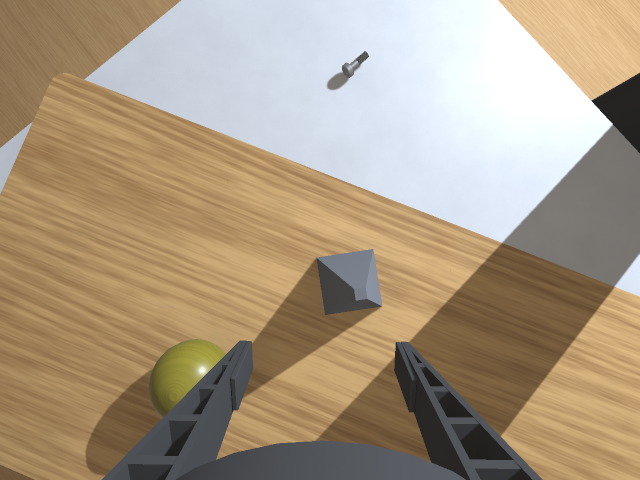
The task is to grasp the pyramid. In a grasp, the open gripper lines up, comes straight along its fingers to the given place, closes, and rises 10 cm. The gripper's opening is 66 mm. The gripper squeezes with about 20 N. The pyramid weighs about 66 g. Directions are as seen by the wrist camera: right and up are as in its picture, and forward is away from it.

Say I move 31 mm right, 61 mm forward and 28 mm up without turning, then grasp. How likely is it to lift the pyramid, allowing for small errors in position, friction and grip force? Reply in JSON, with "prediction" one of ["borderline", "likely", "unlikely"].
{"prediction": "likely"}

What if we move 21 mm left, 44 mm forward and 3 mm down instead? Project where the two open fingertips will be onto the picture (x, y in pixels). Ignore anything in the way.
(233, 333) and (342, 334)

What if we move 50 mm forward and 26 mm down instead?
(269, 366) and (375, 367)

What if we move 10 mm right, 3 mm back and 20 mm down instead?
(273, 401) and (418, 402)

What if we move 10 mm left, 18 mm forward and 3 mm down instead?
(241, 348) and (367, 349)
